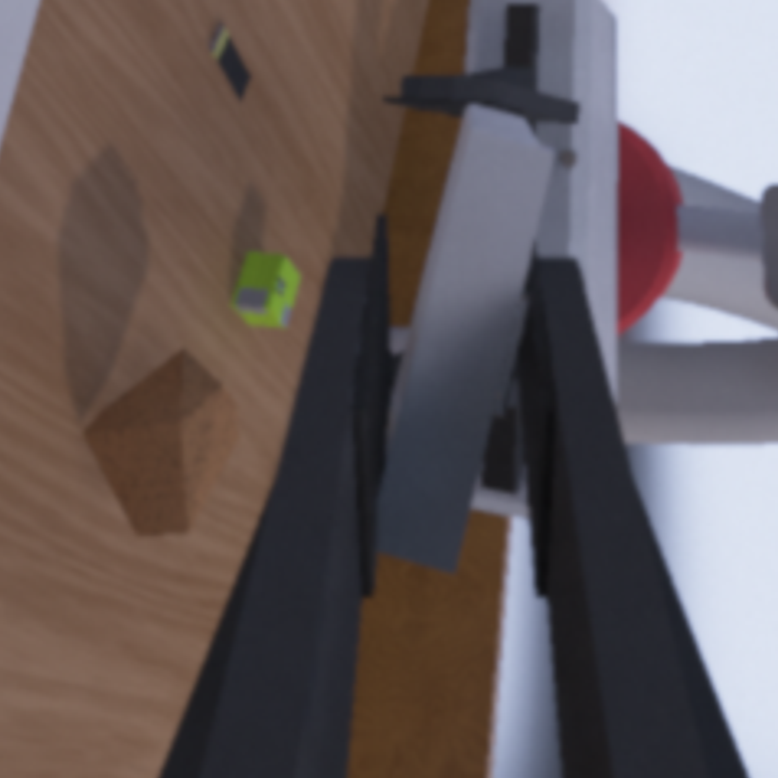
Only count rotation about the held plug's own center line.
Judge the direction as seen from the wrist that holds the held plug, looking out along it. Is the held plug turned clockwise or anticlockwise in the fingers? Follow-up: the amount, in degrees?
Clockwise, 15 deg

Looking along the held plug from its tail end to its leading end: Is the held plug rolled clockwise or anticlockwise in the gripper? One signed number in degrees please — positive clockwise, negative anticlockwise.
+15
